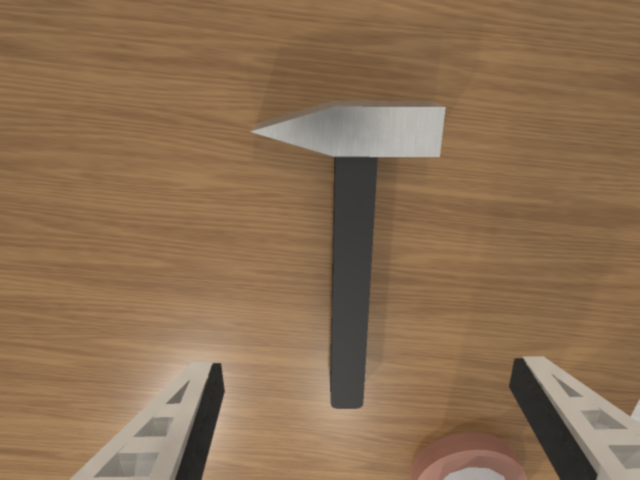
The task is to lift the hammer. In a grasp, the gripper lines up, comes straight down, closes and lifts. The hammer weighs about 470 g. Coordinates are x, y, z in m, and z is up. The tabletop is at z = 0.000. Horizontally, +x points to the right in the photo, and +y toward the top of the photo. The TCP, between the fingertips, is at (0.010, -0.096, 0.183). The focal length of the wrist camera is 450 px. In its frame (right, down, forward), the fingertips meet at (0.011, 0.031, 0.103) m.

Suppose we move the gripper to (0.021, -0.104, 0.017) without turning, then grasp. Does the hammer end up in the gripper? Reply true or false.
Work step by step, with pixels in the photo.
Open fingertips: (298, 189) and (413, 187)
Their height above the table: 0.017 m
Way in: clear.
The fingers overlap it by 0.003 m from their tips.
Width at the pads: 0.022 m
Once gripped, the pads press on it head-on.
Weight: about 470 g
Center of mass: (361, 148), 0.022 m horizontally from the middle of where it's gripped
The pads can hold that.
Answer: true
